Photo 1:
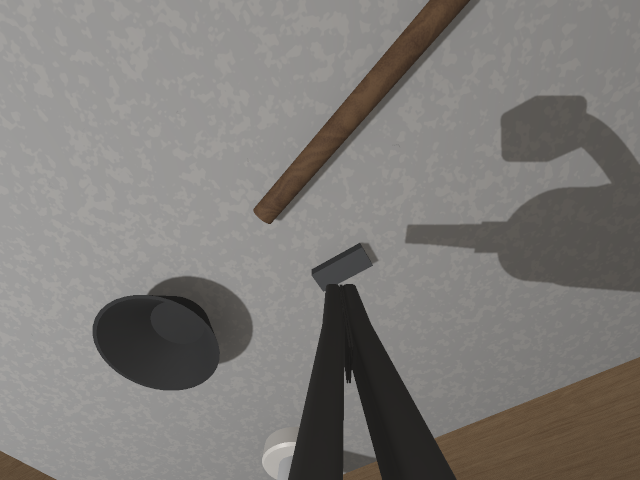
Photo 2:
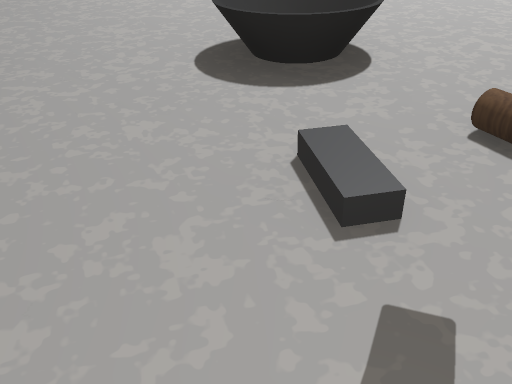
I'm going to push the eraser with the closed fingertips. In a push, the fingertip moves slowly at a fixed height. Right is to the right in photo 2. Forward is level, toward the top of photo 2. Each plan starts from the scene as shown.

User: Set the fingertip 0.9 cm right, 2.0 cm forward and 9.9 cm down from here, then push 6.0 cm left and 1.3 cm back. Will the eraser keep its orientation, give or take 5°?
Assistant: No.

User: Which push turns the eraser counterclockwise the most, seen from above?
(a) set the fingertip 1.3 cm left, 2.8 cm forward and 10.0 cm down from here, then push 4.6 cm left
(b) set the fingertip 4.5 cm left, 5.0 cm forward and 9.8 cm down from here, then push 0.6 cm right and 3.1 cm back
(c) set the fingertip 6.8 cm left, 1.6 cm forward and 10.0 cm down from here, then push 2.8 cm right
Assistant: (a)

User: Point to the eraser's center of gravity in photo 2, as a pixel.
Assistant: [344, 170]

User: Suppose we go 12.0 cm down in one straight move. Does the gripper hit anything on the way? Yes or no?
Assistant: Yes

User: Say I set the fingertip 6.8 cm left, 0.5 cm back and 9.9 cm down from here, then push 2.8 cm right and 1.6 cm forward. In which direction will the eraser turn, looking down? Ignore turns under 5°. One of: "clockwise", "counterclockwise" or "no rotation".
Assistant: clockwise

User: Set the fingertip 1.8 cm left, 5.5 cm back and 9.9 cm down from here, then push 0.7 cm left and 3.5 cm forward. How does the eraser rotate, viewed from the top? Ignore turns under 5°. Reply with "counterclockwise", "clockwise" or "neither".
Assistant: neither

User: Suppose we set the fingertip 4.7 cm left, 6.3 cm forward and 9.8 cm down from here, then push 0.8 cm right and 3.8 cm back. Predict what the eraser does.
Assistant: It slides along with almost no turn.

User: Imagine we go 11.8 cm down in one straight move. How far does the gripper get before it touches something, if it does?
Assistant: About 10.4 cm

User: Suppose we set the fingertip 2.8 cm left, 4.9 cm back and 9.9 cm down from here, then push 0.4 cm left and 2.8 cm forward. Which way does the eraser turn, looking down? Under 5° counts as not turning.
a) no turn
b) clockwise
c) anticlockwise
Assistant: a

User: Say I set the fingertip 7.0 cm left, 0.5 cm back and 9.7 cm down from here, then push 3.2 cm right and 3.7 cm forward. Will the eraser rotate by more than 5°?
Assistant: Yes.

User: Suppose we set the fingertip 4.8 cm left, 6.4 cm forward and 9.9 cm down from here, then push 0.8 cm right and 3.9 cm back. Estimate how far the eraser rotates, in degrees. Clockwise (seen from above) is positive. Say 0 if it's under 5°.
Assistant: 0

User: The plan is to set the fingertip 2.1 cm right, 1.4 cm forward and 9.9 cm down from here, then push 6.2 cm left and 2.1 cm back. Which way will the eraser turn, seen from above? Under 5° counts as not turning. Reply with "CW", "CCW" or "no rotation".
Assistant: CW

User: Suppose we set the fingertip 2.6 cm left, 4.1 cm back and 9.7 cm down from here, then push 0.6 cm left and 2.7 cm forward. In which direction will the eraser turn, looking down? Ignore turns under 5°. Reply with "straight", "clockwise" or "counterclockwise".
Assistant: straight
